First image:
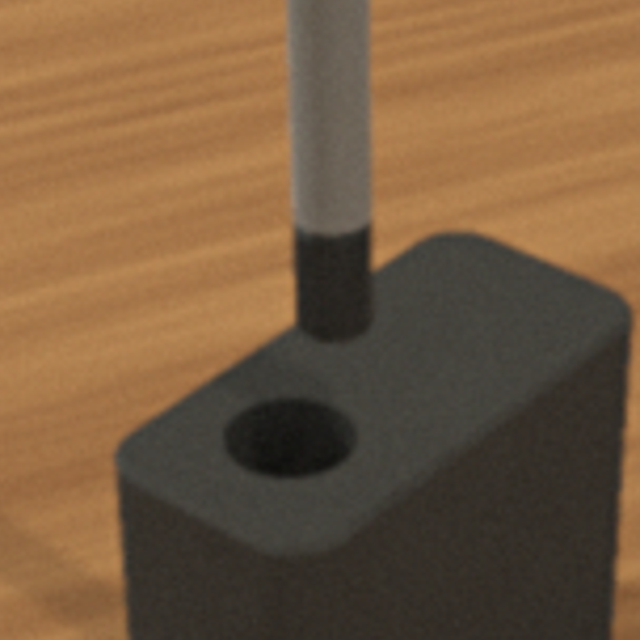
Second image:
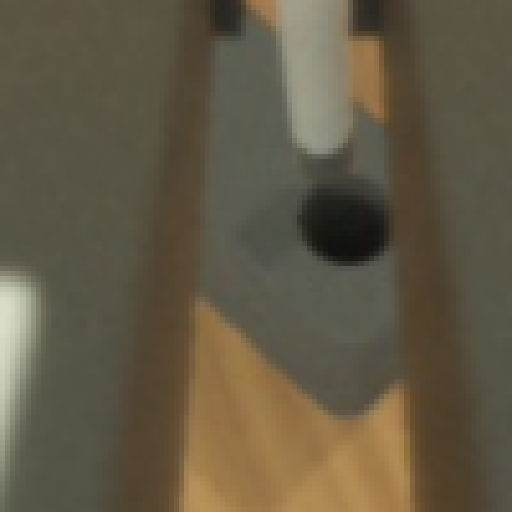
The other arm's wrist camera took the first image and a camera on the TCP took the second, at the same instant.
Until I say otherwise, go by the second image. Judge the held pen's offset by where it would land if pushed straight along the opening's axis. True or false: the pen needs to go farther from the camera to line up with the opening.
False
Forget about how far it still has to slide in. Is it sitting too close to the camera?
No
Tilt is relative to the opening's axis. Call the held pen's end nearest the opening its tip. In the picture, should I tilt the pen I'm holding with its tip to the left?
Yes
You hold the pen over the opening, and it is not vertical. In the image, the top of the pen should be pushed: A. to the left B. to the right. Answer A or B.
B
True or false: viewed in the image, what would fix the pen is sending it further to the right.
True
